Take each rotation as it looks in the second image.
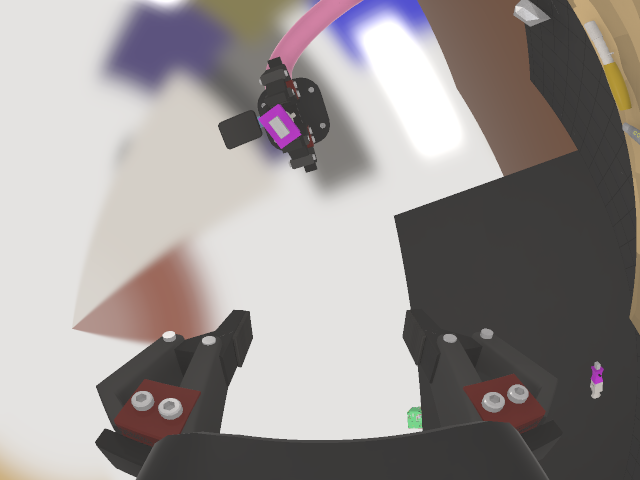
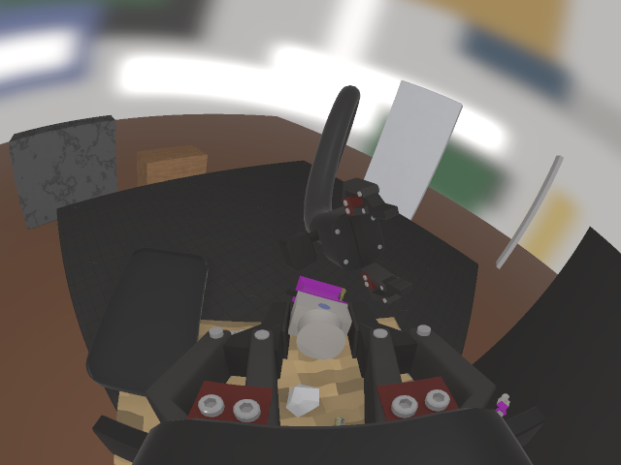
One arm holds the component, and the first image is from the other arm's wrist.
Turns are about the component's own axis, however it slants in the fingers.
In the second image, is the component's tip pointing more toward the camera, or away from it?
away

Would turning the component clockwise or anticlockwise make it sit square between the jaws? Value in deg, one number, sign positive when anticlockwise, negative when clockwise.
17
